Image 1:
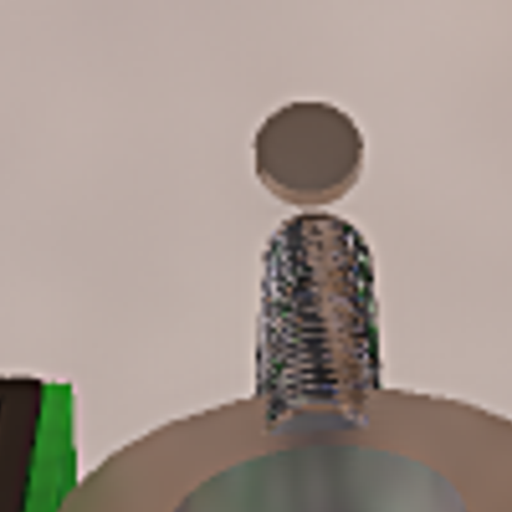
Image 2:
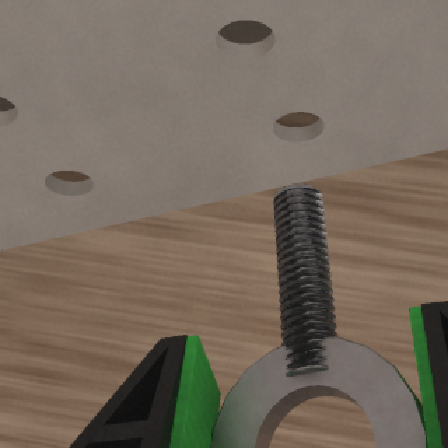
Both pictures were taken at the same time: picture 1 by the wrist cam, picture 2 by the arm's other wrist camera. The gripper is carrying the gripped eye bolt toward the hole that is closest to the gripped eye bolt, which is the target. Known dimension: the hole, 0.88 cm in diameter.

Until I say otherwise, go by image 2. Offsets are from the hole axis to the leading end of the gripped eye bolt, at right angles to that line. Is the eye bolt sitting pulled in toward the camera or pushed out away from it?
Pulled in toward the camera, 2 mm.
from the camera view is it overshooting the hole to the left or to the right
to the left
